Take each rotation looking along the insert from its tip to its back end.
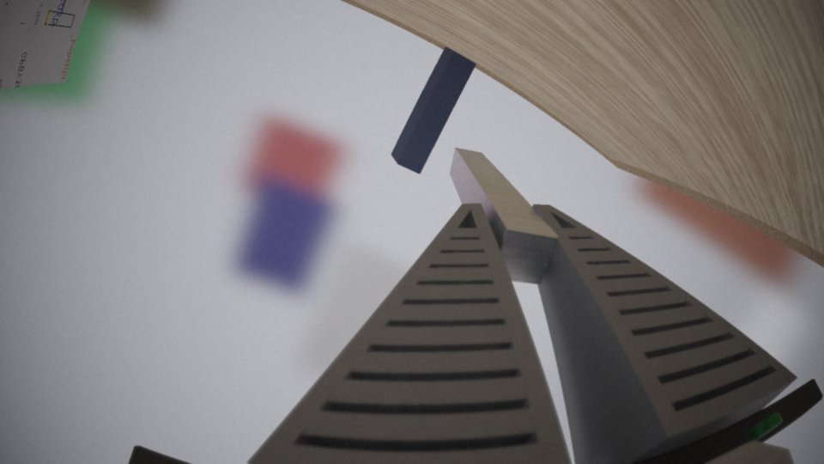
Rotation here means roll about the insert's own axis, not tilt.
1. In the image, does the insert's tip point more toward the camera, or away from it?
Away
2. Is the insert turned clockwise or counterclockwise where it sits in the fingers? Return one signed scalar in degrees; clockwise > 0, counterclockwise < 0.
-10
